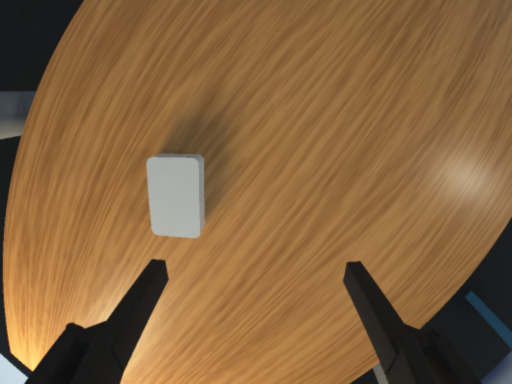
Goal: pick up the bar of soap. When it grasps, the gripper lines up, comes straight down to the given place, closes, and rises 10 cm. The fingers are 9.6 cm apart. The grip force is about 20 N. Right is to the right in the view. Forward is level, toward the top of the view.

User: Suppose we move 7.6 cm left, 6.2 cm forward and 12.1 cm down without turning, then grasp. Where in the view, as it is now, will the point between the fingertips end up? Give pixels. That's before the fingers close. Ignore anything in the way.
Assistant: (175, 137)

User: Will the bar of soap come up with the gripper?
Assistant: No.
